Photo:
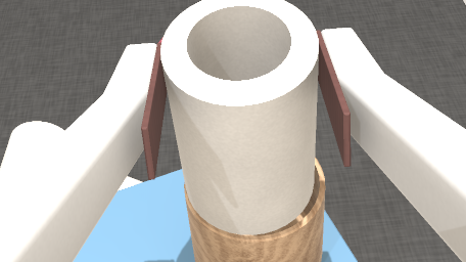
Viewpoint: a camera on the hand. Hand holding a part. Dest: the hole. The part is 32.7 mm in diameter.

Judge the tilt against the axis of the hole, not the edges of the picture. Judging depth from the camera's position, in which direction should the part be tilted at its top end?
Away from the camera's position
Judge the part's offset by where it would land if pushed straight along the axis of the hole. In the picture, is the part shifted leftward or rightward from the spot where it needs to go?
It's shifted leftward.
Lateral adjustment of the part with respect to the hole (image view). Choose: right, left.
Right
